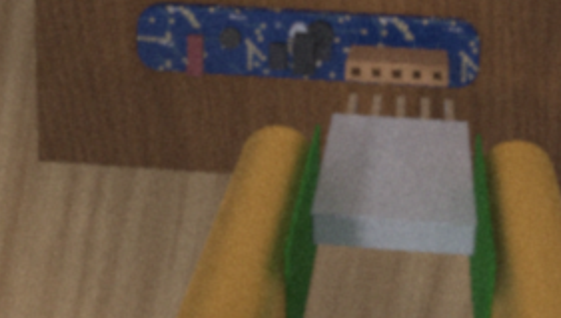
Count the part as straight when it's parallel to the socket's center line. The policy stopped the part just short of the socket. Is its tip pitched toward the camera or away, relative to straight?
Its tip is pitched toward the camera.
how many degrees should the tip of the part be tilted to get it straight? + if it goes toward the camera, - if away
-9.1°
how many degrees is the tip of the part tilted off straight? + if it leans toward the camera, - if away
+9.1°
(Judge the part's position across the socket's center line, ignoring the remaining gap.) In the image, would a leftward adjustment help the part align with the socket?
Yes
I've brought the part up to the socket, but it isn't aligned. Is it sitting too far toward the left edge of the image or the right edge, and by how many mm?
The right edge, 1.5 mm
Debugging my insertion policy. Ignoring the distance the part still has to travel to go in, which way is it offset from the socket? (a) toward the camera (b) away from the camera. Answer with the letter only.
a
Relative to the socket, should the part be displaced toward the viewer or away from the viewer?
Away from the viewer
